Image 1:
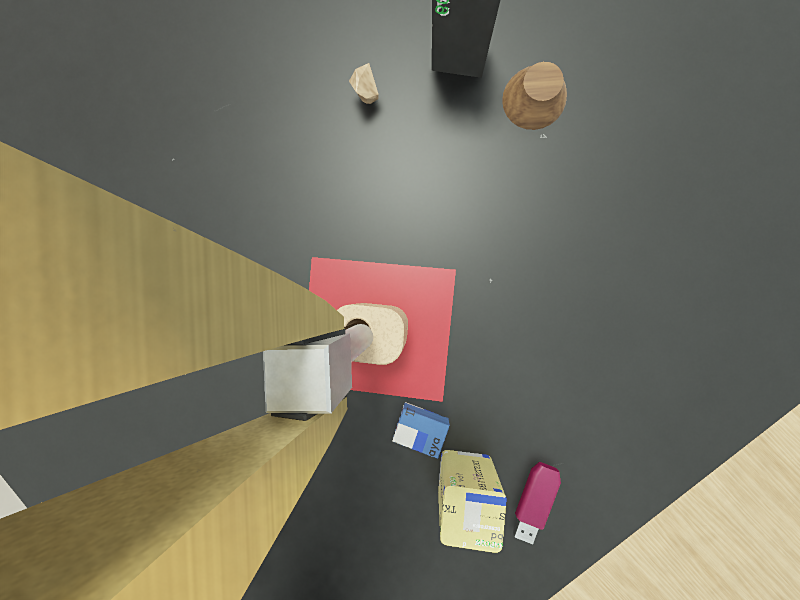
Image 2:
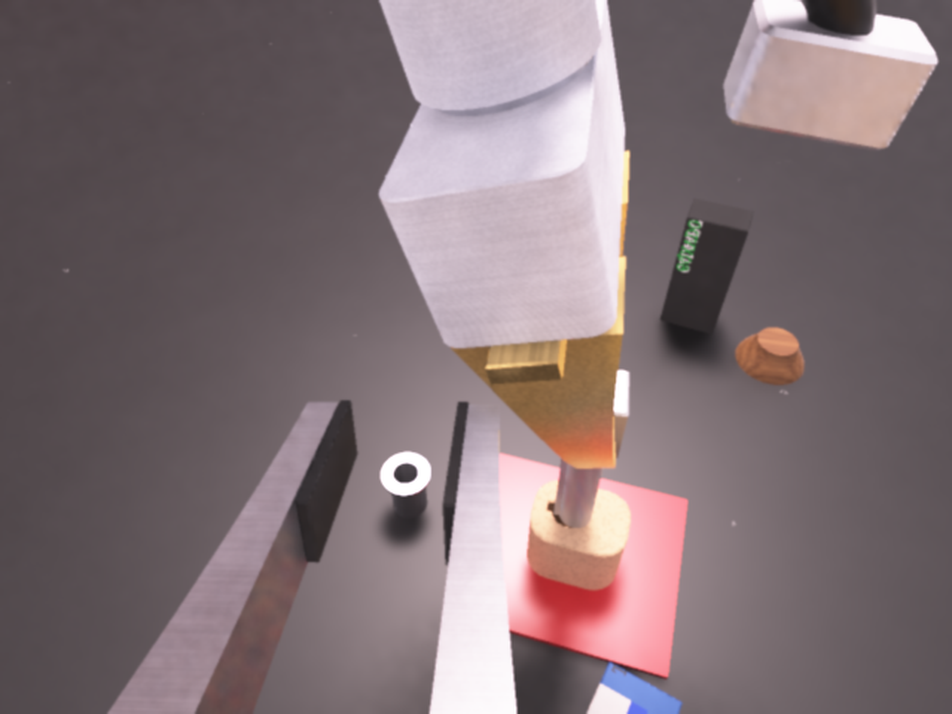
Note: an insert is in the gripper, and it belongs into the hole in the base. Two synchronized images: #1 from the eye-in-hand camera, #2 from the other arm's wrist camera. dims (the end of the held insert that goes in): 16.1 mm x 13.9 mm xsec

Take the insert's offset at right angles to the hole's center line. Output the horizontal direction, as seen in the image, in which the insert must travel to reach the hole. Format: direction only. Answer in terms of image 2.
left

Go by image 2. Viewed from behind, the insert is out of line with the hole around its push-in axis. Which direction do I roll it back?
Clockwise

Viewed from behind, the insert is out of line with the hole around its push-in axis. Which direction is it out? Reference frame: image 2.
Counterclockwise

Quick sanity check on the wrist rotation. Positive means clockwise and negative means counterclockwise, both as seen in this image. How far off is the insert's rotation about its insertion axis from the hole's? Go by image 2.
-7.5°

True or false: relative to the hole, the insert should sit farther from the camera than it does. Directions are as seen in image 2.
True

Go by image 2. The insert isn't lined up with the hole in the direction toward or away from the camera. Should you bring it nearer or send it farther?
Farther
